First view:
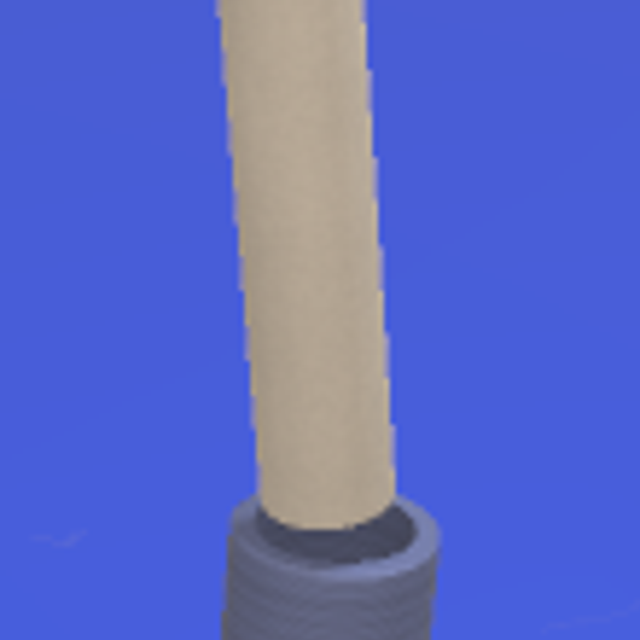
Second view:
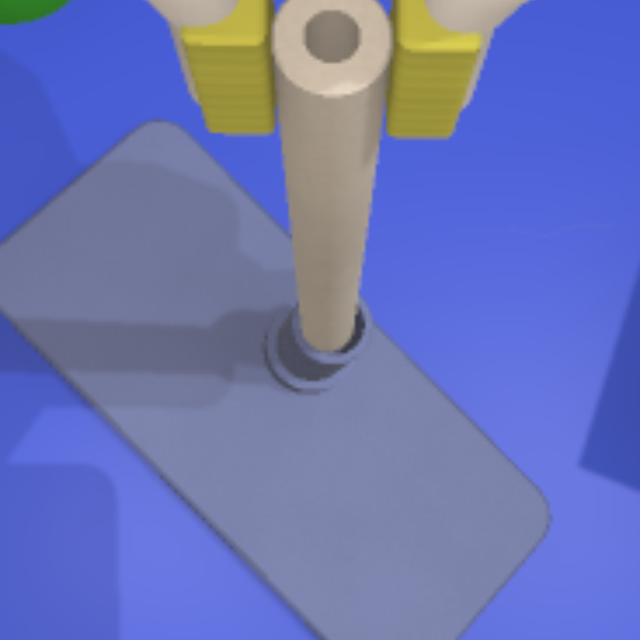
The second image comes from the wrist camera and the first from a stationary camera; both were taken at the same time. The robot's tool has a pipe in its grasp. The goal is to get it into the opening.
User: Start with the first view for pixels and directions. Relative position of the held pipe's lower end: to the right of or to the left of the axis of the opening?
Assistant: Left
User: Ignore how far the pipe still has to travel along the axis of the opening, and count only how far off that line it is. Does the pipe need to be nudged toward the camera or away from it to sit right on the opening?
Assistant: Away from it
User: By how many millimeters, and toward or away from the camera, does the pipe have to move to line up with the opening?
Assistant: 1.9 mm away from the camera.
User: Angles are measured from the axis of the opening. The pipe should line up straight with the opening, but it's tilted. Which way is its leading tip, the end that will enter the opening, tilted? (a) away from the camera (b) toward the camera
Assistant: a
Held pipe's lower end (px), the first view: (328, 493)
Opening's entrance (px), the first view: (335, 525)
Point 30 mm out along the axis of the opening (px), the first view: (367, 159)
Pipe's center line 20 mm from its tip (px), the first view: (310, 260)
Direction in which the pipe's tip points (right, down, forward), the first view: [-0.01, 0.86, 0.51]
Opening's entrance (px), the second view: (333, 323)
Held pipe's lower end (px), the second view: (327, 325)
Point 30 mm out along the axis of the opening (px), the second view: (364, 293)
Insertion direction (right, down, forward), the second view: [-0.22, 0.22, 0.95]
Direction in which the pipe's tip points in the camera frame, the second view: [-0.05, 0.23, 0.97]
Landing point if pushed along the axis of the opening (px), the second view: (324, 328)
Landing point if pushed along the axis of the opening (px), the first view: (324, 536)
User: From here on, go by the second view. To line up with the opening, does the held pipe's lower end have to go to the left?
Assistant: No
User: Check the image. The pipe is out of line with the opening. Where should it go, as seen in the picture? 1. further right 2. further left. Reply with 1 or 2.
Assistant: 1
